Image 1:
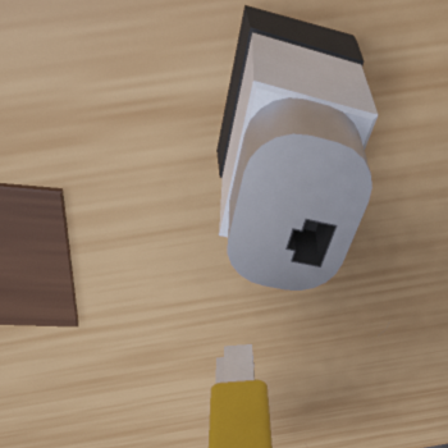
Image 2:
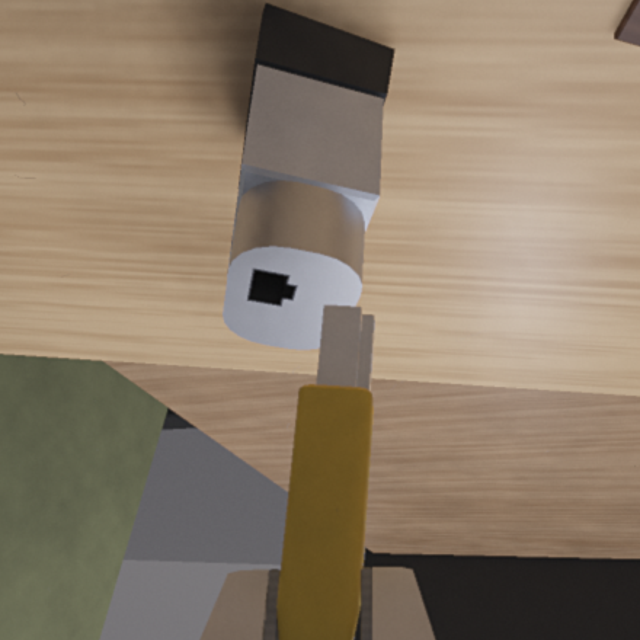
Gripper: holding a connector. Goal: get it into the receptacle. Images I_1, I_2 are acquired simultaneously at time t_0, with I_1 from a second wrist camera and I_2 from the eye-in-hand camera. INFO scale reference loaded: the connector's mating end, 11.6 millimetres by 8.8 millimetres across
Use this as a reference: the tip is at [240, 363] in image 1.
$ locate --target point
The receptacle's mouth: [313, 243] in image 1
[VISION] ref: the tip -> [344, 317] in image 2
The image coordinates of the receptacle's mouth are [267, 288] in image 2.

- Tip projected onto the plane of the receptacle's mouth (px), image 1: [240, 308]
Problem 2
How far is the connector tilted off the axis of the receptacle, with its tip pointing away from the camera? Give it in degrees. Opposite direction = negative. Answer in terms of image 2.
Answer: -10
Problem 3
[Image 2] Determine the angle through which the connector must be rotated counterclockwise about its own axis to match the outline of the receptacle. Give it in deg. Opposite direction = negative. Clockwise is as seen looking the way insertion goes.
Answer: -16
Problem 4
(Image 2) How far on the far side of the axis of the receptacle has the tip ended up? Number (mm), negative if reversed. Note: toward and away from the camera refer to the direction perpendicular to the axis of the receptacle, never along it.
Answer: -23
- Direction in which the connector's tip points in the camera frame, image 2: [0.06, -0.96, 0.27]
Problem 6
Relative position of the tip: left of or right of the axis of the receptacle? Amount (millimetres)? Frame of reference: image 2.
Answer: Right, 16 mm
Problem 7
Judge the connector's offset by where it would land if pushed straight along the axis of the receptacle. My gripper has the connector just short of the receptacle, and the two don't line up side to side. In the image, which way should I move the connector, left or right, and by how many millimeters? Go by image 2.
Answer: Left, 16 mm
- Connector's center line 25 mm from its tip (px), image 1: [241, 437]
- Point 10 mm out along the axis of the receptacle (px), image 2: [263, 326]
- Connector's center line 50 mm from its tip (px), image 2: [320, 606]
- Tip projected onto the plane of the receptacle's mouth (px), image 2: [350, 230]
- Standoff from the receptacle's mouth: 20 mm
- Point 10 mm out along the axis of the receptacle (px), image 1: [316, 269]
